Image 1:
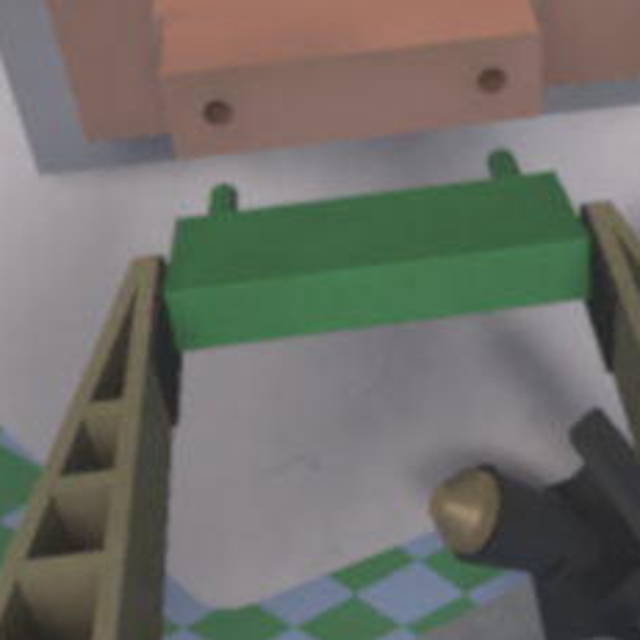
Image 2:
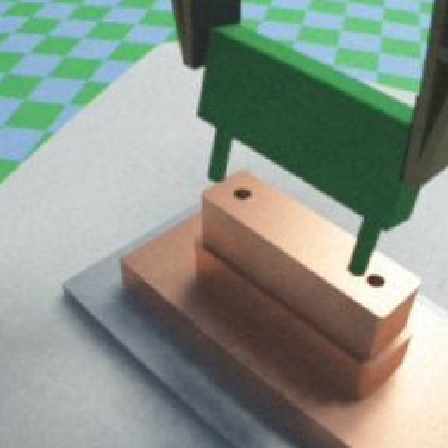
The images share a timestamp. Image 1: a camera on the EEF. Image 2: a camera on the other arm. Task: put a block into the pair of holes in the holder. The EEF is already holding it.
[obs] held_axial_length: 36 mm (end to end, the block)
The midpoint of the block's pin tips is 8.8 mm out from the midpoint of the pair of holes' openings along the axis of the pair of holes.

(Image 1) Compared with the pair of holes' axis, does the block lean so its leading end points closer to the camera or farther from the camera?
Farther
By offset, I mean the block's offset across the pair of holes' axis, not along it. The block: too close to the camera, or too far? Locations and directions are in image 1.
Too far
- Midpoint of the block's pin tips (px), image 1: (362, 177)
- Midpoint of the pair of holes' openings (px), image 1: (355, 96)
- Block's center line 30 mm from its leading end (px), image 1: (377, 272)
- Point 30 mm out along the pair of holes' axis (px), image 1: (370, 217)
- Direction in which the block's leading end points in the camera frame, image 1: [-0.09, -0.44, 0.89]
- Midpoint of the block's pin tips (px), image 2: (281, 222)
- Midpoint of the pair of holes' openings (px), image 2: (305, 234)
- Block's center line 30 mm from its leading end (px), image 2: (311, 98)
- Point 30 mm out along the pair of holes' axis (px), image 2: (317, 128)
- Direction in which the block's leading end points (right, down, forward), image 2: [-0.19, 0.82, 0.54]
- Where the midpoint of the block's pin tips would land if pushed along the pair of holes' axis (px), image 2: (278, 251)
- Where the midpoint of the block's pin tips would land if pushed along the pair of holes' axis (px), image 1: (358, 144)
